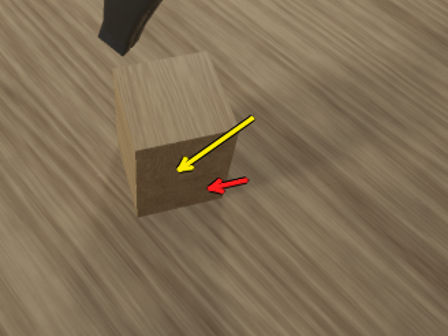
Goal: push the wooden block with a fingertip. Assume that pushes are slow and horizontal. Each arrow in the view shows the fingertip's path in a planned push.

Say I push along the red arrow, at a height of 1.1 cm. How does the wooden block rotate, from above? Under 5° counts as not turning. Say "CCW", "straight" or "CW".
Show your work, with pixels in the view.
The push goes from [245, 180] to [210, 188].
In the view, it goes mostly left.
The center of mass is at [170, 137]. Projected to the push's height, it's at [169, 162].
The push's line passes below the center of mass.
Pushing left, below the center of mass, turns it clockwise.
Answer: CW
